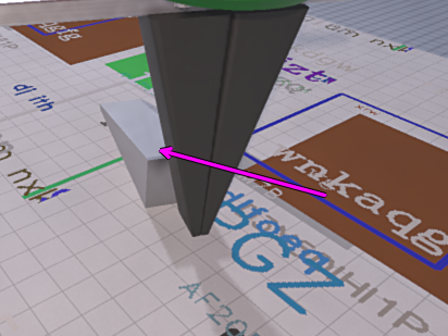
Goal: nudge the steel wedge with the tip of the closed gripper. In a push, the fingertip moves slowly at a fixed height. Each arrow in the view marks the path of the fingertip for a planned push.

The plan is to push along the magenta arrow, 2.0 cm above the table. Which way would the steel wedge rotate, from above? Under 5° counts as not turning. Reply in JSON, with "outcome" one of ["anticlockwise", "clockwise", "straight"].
{"outcome": "clockwise"}
